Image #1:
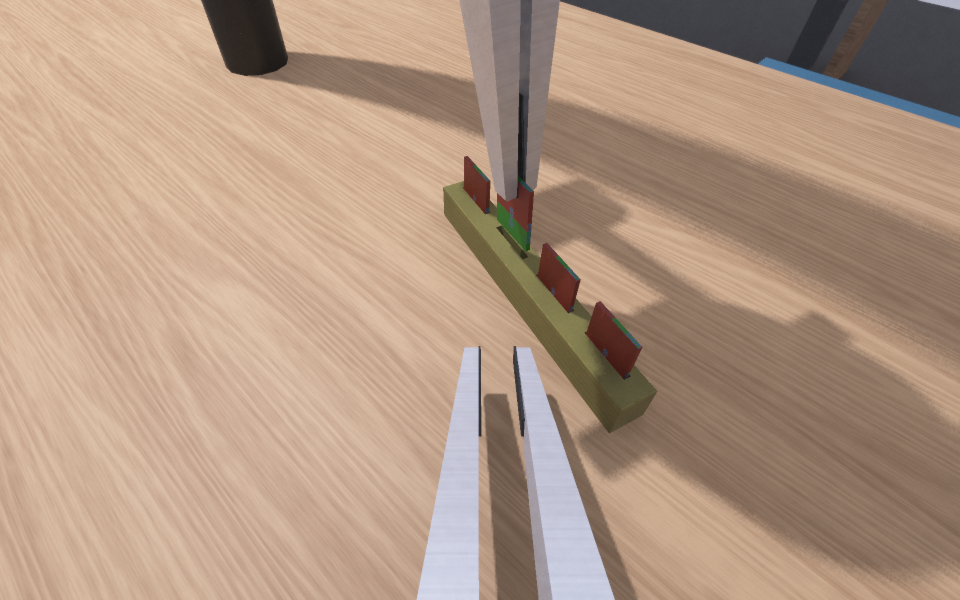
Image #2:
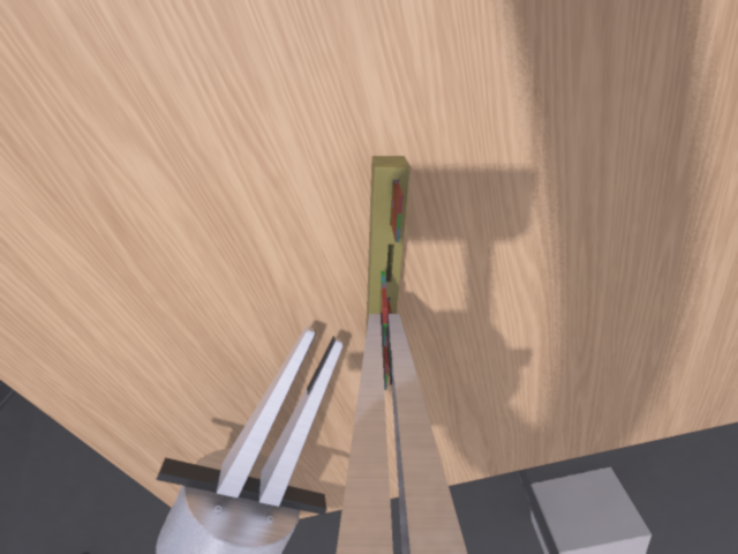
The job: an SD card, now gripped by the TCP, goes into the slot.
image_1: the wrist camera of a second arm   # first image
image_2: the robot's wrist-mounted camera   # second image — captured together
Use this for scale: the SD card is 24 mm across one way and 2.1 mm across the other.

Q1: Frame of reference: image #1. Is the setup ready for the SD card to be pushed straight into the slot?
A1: No. Tilt the SD card's rear end 3 deg to the right, pivoting on its leading end. Shift the SD card 0.94 cm away from the viewer. Then push it straight in.
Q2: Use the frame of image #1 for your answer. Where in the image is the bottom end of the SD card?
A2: (512, 234)
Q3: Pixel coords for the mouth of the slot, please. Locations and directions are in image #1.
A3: (511, 241)
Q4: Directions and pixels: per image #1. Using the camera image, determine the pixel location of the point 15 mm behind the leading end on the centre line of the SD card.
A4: (513, 208)
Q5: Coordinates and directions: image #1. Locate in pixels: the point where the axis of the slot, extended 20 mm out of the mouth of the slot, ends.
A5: (515, 208)
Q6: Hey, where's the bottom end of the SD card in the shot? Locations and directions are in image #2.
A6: (382, 288)
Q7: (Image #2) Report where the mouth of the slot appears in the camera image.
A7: (389, 263)
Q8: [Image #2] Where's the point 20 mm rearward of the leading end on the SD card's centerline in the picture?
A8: (383, 312)
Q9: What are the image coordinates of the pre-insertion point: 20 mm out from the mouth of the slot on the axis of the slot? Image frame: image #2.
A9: (394, 284)
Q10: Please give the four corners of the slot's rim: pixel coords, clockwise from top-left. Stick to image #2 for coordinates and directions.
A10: (388, 244), (394, 244), (391, 282), (385, 282)
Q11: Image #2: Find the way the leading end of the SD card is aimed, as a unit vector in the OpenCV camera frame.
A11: [-0.01, -0.57, 0.82]
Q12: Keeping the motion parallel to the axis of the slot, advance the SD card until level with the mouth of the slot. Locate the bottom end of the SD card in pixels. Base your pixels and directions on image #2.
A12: (380, 275)
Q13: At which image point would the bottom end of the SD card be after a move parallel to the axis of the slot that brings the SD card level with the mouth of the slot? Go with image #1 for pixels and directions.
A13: (510, 255)
